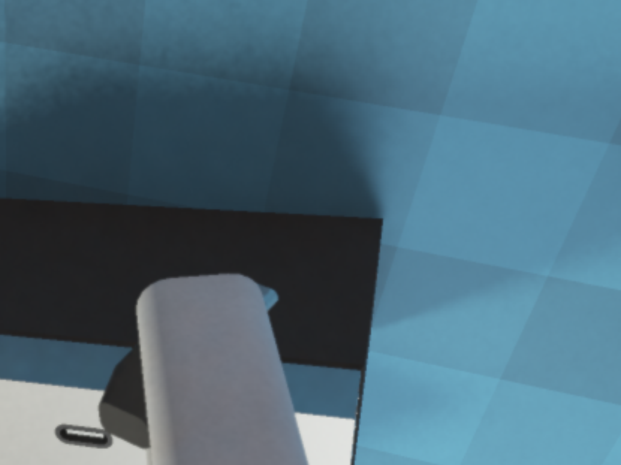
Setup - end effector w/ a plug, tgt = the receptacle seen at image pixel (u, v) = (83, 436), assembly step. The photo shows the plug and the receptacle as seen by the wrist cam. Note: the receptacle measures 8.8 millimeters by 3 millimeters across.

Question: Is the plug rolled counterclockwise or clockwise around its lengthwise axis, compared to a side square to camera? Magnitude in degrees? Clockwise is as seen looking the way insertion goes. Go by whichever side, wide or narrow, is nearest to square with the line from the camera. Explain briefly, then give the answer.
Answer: Across its tip, its midline runs from [226, 279] to [278, 297]
Square to the camera, that would run from [230, 268] to [273, 307]
So it's rolled about 31° counterclockwise
So: 31° counterclockwise

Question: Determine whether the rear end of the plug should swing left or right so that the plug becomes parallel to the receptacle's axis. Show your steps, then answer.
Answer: Tip at [252, 288]
30 mm back along its center line: [129, 419]
If it were straight, that would be at [211, 432]
The difference has a component of 80.1 px left
At about 8.25 px/mm, that's 80.1 / 8.25 = 9.7 mm
Its rear end leans asin(9.7 / 30) = 19° that way, so its tip points right
So: Right

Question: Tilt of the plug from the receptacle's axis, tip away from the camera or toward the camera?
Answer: Toward

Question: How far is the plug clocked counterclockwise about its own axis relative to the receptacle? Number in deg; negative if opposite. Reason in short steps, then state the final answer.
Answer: Across its tip, its midline runs from [226, 279] to [278, 297]
Matched to the receptacle, that would run from [226, 279] to [278, 296]
So it's rolled about 2° clockwise
So: -2

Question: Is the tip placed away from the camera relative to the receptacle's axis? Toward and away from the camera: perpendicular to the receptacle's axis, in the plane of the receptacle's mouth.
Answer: No

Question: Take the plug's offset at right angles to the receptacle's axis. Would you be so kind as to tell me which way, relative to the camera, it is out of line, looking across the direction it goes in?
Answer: Toward the camera
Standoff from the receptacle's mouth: 1.5 mm
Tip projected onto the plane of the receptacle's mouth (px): [253, 281]
